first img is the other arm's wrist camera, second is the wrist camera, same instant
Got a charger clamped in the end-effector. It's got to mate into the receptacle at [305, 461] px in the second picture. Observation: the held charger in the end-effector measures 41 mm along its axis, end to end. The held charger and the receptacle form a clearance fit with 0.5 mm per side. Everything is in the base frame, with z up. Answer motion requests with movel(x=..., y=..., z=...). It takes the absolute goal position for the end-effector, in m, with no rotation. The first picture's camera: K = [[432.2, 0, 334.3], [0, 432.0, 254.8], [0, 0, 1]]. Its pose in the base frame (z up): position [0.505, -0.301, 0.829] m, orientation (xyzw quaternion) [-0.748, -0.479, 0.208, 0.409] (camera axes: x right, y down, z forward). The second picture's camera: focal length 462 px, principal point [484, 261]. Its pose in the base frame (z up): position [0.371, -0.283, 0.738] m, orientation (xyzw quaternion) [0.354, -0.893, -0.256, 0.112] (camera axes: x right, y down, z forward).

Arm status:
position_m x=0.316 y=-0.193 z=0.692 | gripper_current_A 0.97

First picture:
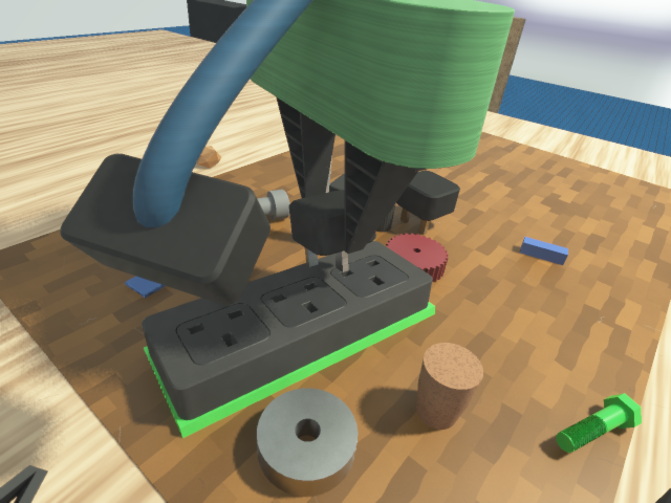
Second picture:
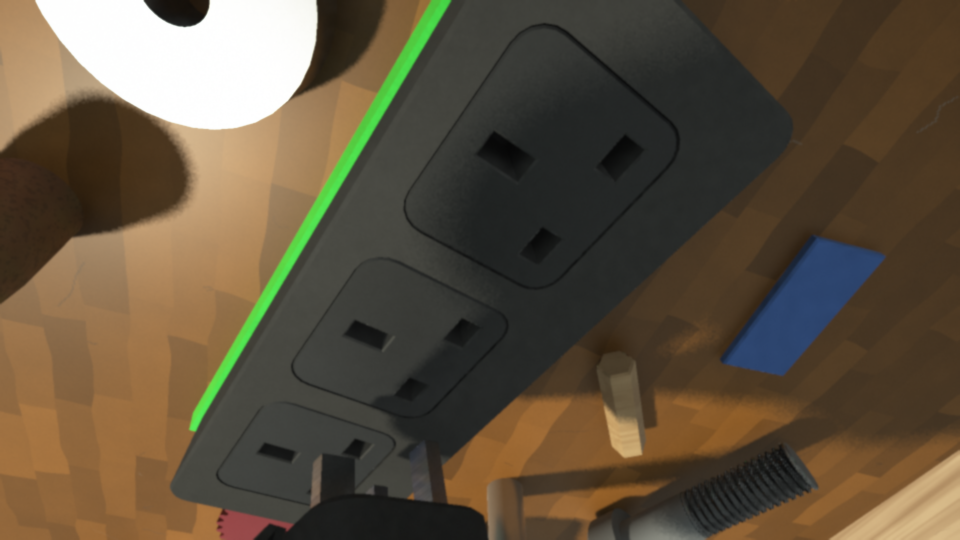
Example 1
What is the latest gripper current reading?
0.97 A
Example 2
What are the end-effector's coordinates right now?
x=0.316 y=-0.193 z=0.692
